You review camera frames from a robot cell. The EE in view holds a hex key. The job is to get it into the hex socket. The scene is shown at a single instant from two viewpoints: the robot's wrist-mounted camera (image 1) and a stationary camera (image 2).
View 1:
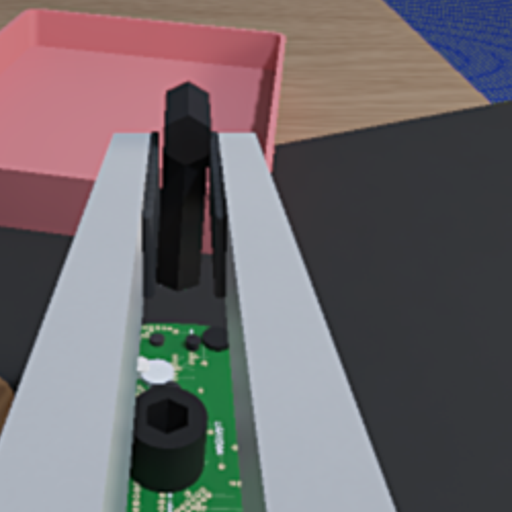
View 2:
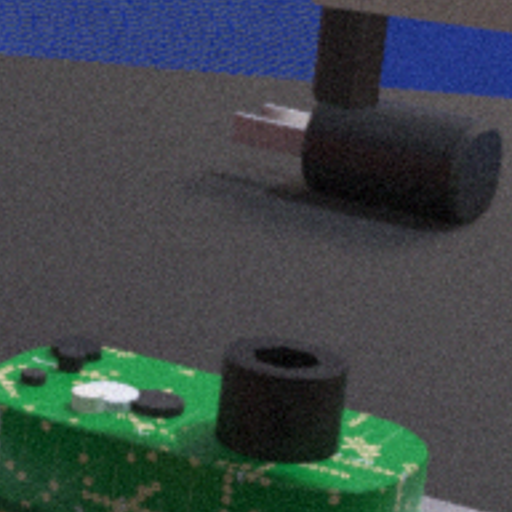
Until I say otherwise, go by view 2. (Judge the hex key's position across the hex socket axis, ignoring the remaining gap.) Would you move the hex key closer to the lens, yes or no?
No

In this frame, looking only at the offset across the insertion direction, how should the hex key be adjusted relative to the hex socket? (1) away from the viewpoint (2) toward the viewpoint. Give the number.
1

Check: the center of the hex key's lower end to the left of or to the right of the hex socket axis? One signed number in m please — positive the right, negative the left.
0.004

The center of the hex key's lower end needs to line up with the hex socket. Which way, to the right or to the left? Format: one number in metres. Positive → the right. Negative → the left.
-0.004

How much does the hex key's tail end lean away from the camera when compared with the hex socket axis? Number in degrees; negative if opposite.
0.2

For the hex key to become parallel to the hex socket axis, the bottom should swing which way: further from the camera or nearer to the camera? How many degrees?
further, 0.2°
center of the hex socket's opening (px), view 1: x=167, y=415
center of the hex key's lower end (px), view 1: x=177, y=278
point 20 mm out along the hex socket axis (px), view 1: x=172, y=337
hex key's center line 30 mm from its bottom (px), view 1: x=186, y=132
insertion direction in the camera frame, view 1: [-0.05, 0.93, 0.37]
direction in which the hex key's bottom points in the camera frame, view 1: [-0.06, 0.93, 0.37]
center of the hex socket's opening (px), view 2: x=286, y=357
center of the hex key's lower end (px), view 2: x=344, y=102
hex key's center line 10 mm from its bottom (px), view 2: x=353, y=28
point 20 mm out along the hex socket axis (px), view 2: x=302, y=217
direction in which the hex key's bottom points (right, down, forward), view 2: [-0.06, 0.96, 0.26]
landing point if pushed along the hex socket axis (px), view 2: x=312, y=363
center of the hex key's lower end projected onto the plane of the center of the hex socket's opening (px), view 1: x=168, y=429

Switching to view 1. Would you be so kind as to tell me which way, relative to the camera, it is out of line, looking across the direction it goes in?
Toward the camera

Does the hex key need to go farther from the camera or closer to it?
Farther from the camera, by 4 mm.
